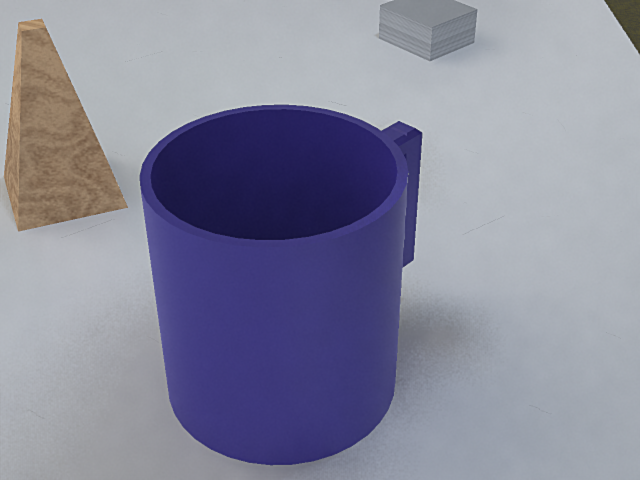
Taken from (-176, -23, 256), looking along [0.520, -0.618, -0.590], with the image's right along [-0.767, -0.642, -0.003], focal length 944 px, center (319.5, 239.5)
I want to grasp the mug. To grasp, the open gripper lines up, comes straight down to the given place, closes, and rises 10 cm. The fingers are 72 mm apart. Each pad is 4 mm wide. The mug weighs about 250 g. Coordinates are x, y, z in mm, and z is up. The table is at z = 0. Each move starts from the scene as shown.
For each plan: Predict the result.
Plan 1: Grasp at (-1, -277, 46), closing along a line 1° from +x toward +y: It's held firmly, and lifts cleanly.
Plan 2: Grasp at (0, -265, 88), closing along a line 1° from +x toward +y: The fingers miss it, and close on air.
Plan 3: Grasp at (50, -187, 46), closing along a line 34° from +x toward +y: It's held firmly, and lifts cleanly.
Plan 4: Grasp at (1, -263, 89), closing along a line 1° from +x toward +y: The fingers miss it, and close on air.
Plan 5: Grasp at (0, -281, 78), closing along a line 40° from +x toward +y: It slips out as the fingers close.
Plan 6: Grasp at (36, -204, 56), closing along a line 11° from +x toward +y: It's held firmly, and lifts cleanly.
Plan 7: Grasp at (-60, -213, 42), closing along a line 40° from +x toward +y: A finger hits the mug on the way in.
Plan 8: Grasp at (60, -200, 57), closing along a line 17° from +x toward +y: It's held firmly, and lifts cleanly.
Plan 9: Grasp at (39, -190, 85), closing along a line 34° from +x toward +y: It's held firmly, and lifts cleanly.
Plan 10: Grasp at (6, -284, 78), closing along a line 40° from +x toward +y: It slips out as the fingers close.
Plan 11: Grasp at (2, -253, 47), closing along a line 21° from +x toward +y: A finger hits the mug on the way in.
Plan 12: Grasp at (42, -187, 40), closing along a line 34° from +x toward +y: It's held firmly, and lifts cleanly.
